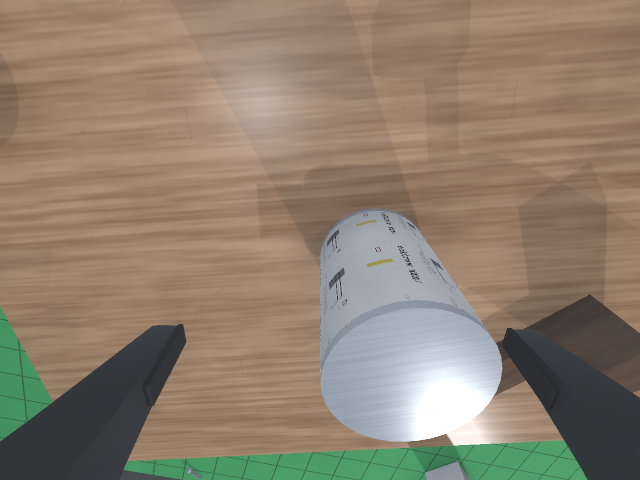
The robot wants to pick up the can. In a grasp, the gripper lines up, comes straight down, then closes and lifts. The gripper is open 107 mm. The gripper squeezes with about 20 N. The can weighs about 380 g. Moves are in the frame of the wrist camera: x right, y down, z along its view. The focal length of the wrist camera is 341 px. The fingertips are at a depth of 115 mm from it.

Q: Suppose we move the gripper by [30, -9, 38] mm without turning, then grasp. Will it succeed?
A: No

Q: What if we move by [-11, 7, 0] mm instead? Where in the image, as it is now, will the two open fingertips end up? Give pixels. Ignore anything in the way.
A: [153, 354] and [472, 358]

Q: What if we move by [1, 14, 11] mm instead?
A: [199, 362] and [490, 365]
